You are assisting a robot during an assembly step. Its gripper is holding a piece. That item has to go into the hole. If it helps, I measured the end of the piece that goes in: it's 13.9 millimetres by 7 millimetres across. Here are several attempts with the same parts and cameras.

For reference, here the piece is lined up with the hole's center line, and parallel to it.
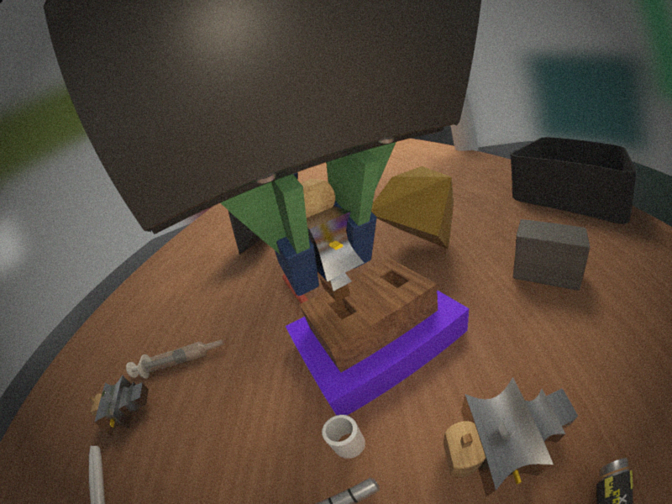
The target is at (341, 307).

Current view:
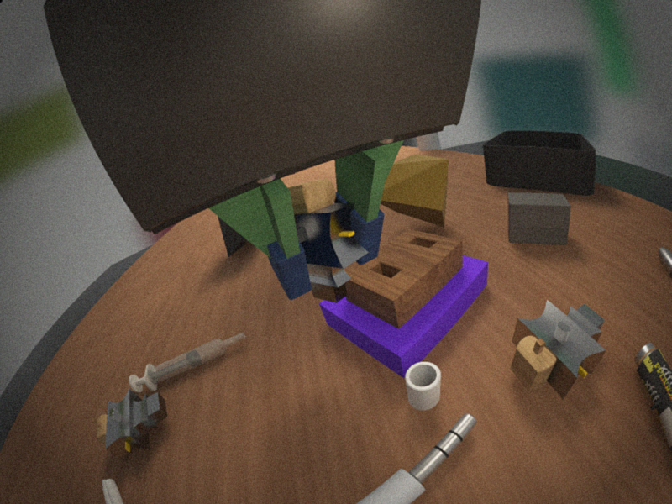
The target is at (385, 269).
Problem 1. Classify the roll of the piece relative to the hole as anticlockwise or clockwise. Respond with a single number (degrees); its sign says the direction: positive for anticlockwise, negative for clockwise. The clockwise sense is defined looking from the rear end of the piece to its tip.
13

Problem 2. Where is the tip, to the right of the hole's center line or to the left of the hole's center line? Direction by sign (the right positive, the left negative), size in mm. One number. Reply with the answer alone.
-27.3

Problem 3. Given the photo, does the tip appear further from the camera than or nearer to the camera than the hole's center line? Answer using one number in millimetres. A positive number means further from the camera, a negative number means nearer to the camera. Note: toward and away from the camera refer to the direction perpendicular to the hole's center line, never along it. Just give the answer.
-14.4

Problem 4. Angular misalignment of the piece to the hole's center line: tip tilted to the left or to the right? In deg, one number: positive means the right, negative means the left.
-4
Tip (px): (330, 296)
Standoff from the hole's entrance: 2.8 mm
